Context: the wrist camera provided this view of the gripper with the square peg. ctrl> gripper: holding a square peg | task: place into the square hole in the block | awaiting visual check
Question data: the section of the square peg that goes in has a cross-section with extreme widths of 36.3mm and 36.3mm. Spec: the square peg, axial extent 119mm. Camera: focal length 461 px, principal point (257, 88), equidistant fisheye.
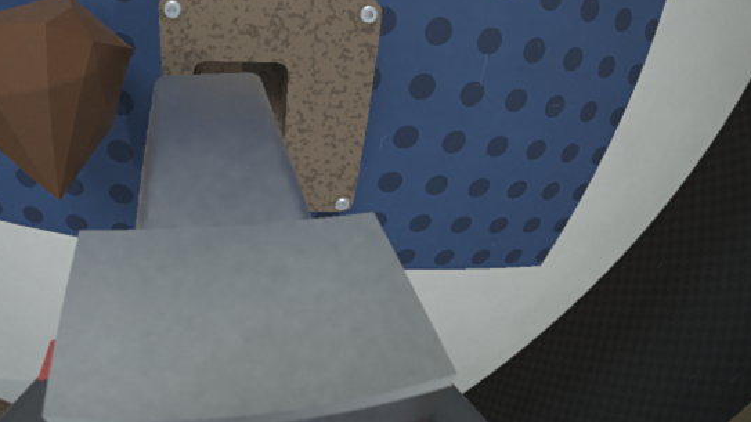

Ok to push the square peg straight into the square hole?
No. Swing the square peg's tail end 8° left and 2° away from the camera, pivoting on its tip. Move the square peg 11.0 mm right and 5.6 mm away from the camera. Then push it straight in.
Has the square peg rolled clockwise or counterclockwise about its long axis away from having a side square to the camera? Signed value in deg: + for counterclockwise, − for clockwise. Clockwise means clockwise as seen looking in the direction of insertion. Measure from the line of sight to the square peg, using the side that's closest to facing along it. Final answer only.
-4
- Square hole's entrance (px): (240, 104)
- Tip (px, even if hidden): (208, 120)
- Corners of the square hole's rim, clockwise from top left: (192, 60), (289, 62), (284, 144), (196, 142)
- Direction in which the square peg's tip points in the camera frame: [-0.14, -0.41, 0.90]
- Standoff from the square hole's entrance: 25.4 mm
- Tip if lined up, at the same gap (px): (238, 137)
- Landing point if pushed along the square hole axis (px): (214, 88)
